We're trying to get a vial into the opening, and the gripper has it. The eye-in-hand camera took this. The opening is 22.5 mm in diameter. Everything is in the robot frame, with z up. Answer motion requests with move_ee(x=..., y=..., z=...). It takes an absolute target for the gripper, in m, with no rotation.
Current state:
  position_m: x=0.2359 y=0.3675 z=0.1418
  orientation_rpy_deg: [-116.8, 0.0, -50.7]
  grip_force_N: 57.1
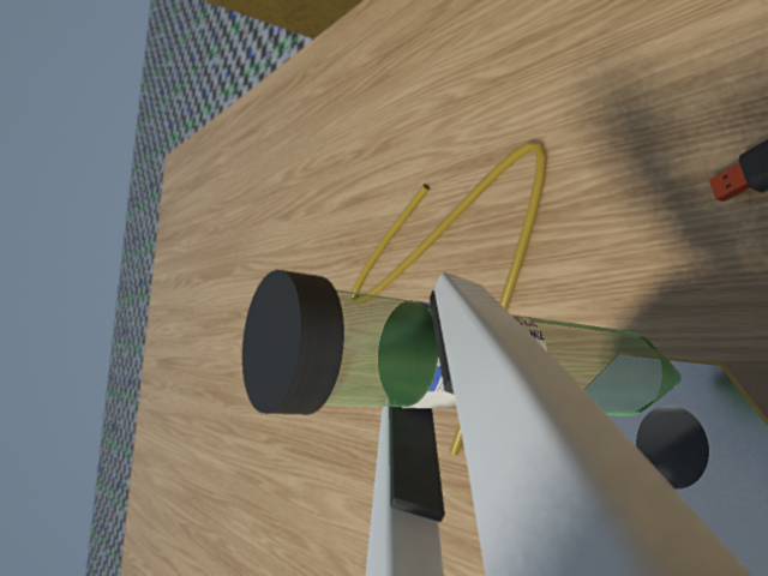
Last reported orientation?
[-116.8, 0.0, -50.7]
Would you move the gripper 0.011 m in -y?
move_ee(x=0.2359, y=0.3565, z=0.1418)
